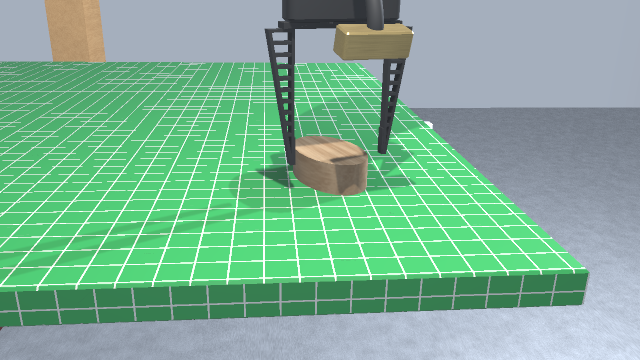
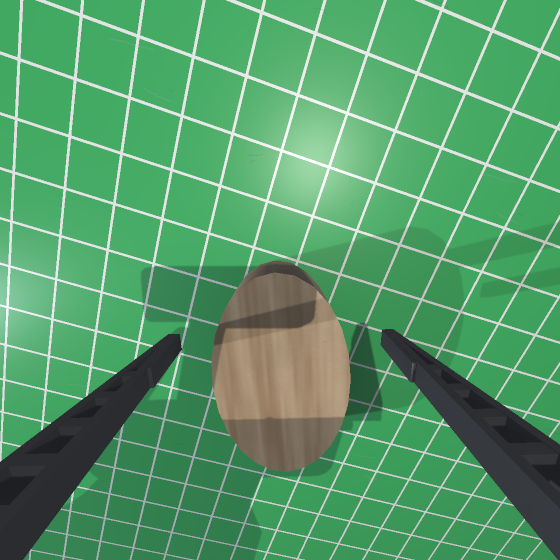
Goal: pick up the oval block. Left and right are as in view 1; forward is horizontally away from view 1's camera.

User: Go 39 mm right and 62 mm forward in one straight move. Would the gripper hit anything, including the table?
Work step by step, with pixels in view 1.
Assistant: Path of the gripper's tip: (338, 158) to (372, 141)
Height above the table: 27 mm to 27 mm
After 18 mm, a finger hits the oval block at (303, 154).
Answer: Yes
